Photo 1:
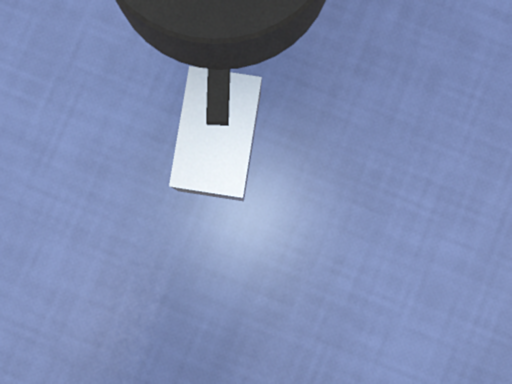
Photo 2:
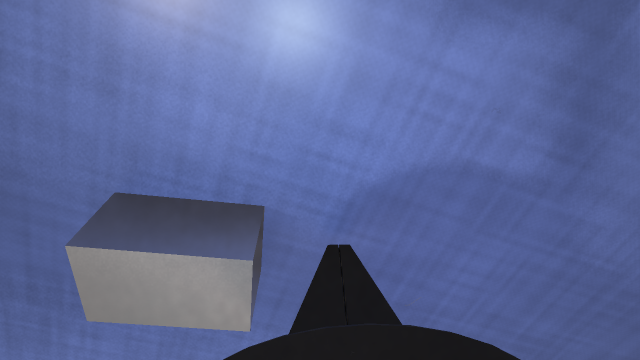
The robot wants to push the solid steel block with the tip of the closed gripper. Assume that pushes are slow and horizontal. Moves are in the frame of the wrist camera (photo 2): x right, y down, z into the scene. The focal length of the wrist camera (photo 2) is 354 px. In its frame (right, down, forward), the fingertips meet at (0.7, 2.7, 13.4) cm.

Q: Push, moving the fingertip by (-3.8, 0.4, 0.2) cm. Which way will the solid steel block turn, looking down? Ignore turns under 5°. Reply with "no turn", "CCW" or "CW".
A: CW

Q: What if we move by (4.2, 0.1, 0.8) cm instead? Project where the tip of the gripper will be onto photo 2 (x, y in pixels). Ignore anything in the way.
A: (442, 249)

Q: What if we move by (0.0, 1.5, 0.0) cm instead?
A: (338, 290)
